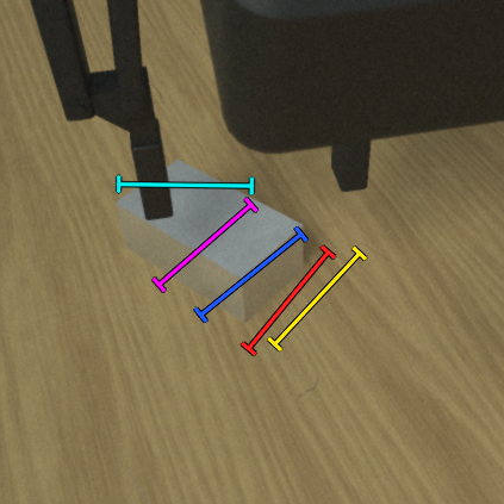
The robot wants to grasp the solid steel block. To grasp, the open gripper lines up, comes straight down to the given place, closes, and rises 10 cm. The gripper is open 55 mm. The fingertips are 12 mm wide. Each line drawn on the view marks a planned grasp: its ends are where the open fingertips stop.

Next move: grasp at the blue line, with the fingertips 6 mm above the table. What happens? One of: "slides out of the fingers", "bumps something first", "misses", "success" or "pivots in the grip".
success
